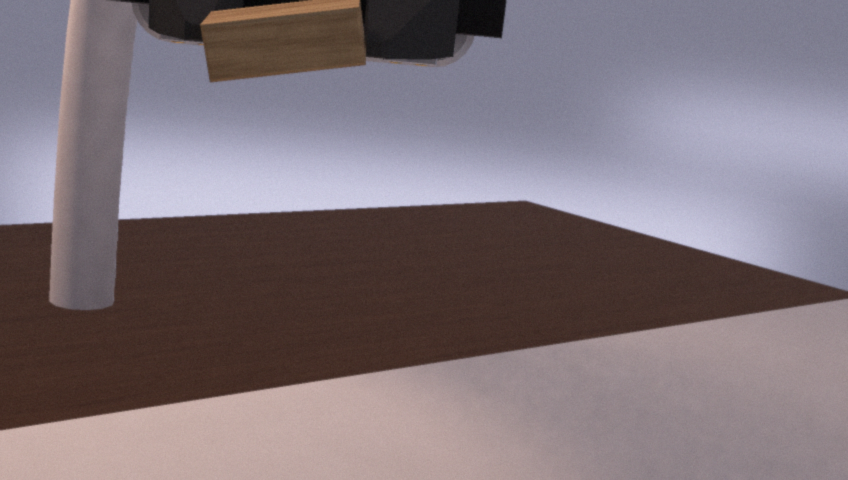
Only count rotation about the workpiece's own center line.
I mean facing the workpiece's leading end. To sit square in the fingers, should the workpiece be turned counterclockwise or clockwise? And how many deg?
clockwise, 12°
